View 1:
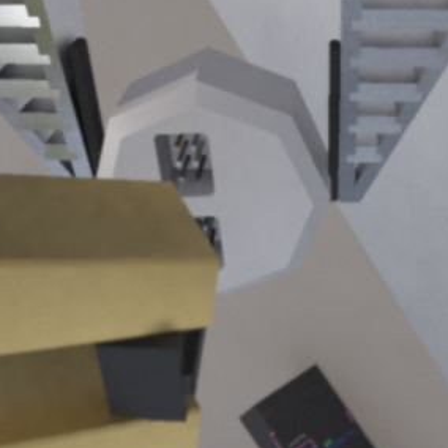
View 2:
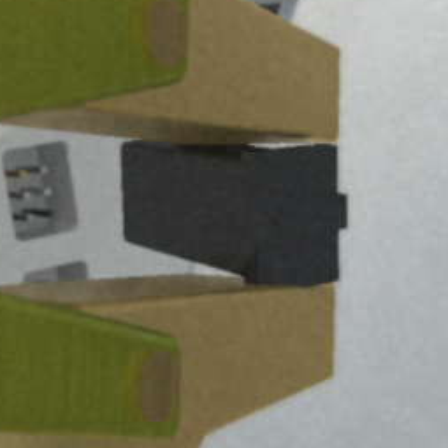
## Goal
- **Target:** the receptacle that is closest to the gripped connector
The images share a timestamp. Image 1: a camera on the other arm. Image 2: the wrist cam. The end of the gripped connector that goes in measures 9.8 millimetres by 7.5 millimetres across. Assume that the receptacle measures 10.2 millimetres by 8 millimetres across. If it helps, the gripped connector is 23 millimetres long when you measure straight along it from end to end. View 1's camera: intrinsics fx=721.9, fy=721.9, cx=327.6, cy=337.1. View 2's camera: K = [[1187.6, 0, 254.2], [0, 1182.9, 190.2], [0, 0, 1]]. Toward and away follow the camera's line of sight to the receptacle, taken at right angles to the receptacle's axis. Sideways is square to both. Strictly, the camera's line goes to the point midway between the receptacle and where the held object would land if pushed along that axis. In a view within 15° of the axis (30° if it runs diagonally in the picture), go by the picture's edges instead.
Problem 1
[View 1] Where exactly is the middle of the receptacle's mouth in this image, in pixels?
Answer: [185, 166]
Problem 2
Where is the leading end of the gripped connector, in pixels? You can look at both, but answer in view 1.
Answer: [175, 246]
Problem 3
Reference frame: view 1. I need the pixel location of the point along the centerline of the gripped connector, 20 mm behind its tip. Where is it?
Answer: [148, 362]
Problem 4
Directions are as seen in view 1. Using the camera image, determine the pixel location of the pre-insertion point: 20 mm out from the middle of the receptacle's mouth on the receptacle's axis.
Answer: [161, 237]
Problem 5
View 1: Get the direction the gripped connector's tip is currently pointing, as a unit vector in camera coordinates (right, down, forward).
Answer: [-0.01, -0.70, 0.71]
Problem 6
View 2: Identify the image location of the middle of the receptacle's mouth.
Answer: [42, 190]
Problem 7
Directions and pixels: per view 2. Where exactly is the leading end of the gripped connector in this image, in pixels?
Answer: [155, 188]
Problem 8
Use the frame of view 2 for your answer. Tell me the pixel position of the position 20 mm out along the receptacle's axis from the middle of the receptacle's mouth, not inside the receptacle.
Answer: [123, 194]
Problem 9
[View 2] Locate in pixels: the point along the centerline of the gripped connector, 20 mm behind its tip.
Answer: [275, 213]
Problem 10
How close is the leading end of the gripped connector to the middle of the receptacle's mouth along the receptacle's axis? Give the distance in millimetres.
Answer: 22 mm
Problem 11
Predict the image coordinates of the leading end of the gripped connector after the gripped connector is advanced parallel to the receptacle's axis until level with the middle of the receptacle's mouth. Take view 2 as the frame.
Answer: [60, 185]
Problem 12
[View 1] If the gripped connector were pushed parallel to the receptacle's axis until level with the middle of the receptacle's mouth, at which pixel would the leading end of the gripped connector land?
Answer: [200, 165]
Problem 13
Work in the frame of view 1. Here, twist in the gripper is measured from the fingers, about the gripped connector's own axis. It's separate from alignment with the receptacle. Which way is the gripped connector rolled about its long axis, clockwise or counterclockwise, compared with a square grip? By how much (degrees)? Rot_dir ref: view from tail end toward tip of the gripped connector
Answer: counterclockwise, 7°
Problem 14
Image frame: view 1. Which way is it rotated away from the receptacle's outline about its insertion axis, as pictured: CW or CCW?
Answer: CW
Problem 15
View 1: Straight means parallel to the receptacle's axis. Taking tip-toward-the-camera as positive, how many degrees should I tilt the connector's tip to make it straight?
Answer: -5 degrees
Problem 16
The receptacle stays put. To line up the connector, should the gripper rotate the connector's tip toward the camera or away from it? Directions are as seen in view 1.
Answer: Rotate the tip 5° away from the camera.
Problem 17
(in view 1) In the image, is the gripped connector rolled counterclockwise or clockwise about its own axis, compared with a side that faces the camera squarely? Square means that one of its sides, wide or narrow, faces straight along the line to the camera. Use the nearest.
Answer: counterclockwise
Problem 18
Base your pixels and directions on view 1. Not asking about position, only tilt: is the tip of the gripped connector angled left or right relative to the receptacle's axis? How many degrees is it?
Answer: left, 2°
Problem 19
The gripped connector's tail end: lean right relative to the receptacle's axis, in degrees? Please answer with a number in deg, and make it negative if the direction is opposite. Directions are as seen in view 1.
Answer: 2
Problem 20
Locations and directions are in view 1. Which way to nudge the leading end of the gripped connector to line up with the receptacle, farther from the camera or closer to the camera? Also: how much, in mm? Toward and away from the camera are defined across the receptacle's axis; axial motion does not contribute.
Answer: farther, 1 mm
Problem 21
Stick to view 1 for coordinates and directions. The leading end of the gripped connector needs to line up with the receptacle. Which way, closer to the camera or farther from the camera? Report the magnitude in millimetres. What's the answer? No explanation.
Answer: farther, 1 mm
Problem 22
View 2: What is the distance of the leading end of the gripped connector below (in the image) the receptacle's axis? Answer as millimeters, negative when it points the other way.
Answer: -1
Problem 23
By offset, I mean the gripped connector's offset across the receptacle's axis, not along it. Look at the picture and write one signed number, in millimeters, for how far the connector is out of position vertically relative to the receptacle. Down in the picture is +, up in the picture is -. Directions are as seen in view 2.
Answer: -1 mm
